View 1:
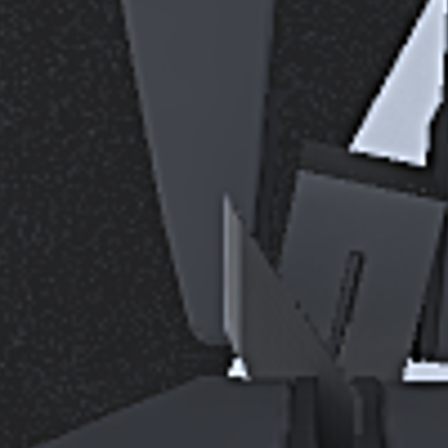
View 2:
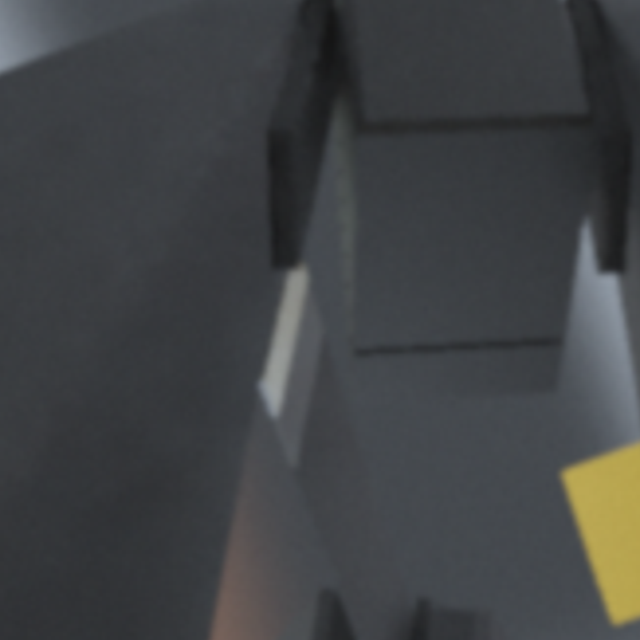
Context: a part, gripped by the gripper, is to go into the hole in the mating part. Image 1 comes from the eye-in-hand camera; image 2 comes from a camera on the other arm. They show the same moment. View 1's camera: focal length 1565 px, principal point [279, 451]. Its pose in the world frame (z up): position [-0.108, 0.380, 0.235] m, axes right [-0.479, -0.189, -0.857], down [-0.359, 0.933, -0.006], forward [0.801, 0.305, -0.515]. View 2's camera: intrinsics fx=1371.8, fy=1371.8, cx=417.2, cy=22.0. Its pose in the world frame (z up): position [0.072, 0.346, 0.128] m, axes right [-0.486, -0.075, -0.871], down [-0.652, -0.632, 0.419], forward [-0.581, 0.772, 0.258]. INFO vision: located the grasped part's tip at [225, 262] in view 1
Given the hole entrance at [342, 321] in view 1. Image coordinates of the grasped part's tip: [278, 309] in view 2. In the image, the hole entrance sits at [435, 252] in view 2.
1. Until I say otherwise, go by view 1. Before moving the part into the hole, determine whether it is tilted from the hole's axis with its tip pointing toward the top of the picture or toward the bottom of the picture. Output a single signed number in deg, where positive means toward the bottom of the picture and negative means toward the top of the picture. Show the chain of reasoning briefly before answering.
Tip at [225, 262]
30 mm back along its center line: [276, 356]
If it were straight, that would be at [196, 344]
The difference has a component of 13.5 px toward the bottom of the picture
At about 14.03 px/mm, that's 13.5 / 14.03 = 1.0 mm
Its back end leans asin(1.0 / 30) = 2° that way, so its tip points toward the top of the picture
Final answer: -2
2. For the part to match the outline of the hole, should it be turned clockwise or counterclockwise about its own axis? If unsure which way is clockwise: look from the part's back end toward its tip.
clockwise
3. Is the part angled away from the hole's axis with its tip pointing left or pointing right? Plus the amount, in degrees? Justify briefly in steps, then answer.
Tip at [225, 262]
30 mm back along its center line: [276, 356]
If it were straight, that would be at [196, 344]
The difference has a component of 80.1 px right
At about 14.41 px/mm, that's 80.1 / 14.41 = 5.6 mm
Its back end leans asin(5.6 / 30) = 11° that way, so its tip points left
Final answer: 11° left
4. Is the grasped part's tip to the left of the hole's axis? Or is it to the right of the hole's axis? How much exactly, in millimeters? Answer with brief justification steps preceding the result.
Tip at [225, 262], hole at [342, 321]
Gap along the axis ≈ 1.3 mm
Pushed straight in, it lands at [226, 259]
Its miss has a component of 115.4 px left
Scale that way ≈ 11.29 px/mm
Offset = 115.4 / 11.29 = 10.2 mm
Final answer: 10.2 mm left
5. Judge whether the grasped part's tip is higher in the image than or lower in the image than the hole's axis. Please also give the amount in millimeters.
5.5 mm higher
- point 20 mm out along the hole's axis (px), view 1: [343, 379]
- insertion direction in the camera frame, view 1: [0.04, -0.30, 0.95]
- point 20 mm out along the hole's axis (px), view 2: [424, 420]
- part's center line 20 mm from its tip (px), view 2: [333, 470]
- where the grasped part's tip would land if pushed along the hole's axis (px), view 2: [277, 296]
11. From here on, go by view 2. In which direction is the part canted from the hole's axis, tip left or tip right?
left
